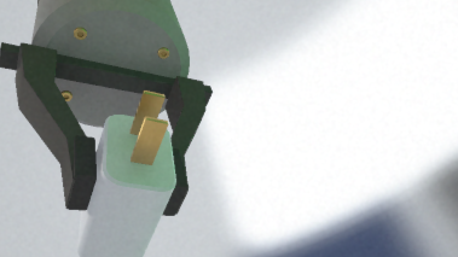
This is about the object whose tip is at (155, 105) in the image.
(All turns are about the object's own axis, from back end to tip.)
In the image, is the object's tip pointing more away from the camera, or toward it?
Toward
